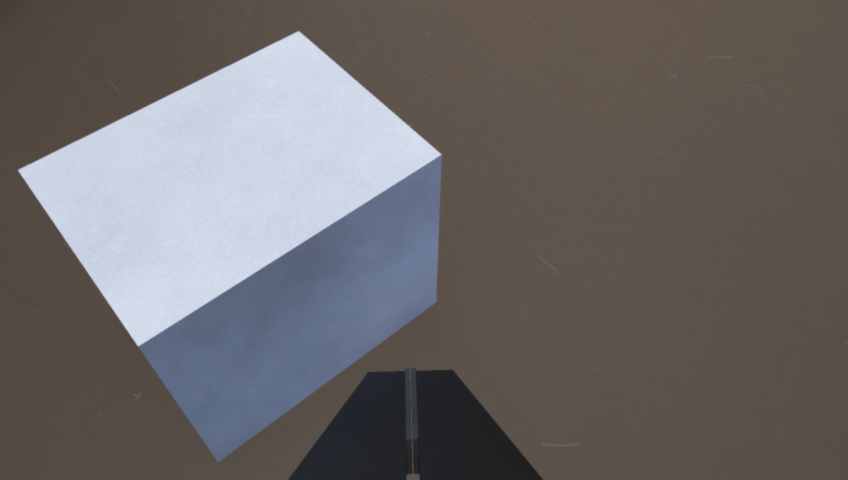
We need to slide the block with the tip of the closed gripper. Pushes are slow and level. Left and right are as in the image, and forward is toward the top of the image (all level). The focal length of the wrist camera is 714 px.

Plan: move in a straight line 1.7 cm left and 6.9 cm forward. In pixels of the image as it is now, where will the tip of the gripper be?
[351, 145]

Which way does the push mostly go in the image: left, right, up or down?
up

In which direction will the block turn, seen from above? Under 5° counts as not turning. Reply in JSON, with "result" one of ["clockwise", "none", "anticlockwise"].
{"result": "anticlockwise"}
